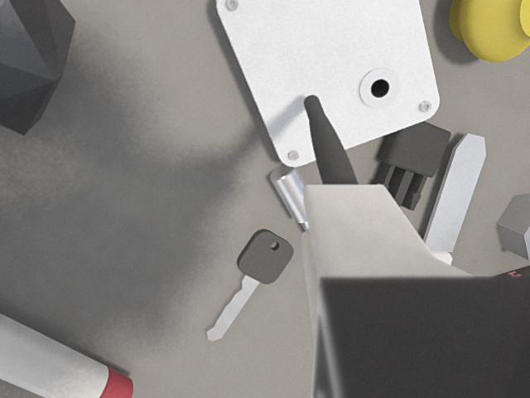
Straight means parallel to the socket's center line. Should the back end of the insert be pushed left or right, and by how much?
Left, 3°
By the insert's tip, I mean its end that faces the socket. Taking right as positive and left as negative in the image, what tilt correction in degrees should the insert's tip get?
3°
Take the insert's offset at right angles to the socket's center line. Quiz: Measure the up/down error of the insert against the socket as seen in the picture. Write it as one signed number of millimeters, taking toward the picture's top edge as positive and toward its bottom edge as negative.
-3.4 mm
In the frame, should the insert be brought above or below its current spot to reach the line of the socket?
Above
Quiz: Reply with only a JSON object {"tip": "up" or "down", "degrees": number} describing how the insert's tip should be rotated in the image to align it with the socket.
{"tip": "down", "degrees": 7}
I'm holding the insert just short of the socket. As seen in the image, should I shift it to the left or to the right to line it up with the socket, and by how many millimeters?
To the right, 24.1 mm
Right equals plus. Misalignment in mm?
-24.1 mm
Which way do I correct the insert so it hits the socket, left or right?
right
